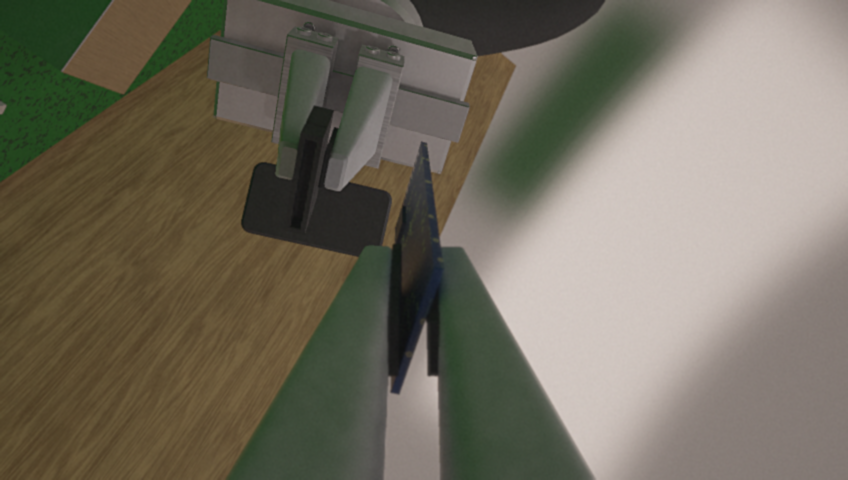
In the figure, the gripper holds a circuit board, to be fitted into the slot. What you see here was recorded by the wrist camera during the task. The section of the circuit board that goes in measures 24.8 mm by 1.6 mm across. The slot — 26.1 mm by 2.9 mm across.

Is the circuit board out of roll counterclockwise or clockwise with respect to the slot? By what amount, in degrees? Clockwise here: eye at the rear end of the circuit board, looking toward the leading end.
clockwise, 1°

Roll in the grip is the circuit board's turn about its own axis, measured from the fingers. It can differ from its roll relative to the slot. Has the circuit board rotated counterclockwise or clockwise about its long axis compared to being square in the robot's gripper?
clockwise

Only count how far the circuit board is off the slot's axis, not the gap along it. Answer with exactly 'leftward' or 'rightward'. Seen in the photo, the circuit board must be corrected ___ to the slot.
leftward

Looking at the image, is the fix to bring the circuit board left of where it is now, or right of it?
The fix is to bring it left.

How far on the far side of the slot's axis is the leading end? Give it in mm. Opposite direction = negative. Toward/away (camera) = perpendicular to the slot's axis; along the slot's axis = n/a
-7.4

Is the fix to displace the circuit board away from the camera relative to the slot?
Yes

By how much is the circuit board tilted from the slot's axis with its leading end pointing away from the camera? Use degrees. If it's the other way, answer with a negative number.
5

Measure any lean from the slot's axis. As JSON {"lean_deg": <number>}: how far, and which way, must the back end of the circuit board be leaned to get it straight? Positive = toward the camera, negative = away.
{"lean_deg": -5}
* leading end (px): (410, 186)
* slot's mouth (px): (302, 186)
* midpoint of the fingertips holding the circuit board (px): (414, 268)
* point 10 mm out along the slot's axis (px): (295, 203)
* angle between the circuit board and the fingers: 6°
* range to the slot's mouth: 15.4 cm
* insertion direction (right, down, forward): [-0.02, -0.50, 0.86]
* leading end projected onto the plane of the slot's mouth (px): (410, 183)
